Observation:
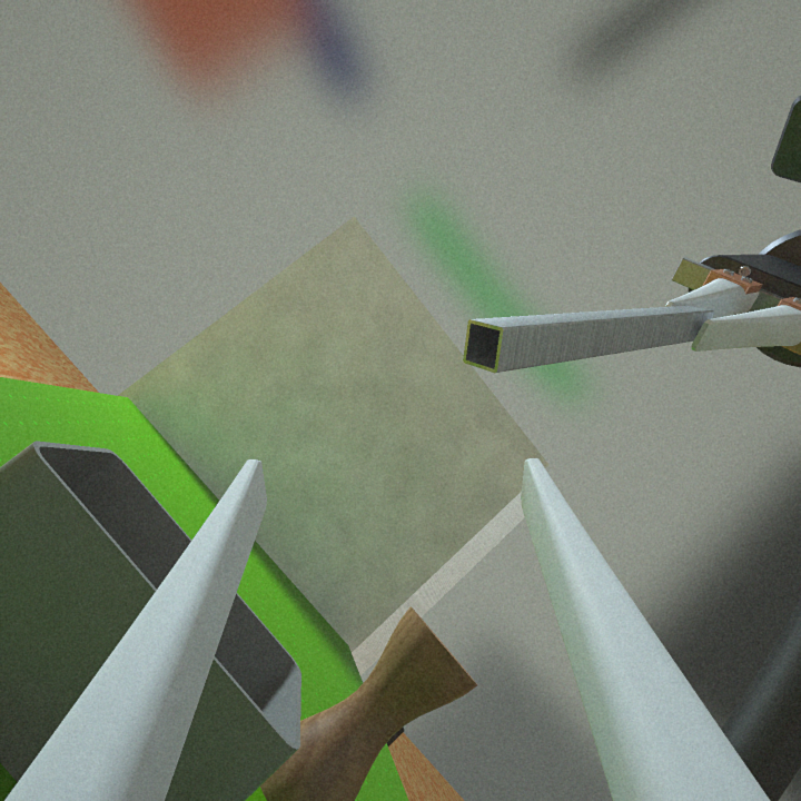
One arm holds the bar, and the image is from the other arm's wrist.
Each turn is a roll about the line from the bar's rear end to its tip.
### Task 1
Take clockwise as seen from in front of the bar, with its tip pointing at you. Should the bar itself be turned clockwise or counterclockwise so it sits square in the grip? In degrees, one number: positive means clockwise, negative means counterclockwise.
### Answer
15
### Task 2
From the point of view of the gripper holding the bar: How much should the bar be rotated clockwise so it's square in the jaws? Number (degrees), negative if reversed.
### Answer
-15
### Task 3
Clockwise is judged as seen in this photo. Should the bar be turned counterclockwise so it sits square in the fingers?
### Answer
no
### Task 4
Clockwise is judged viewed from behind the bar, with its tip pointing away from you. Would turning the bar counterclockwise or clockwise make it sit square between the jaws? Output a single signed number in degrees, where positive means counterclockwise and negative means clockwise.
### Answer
15
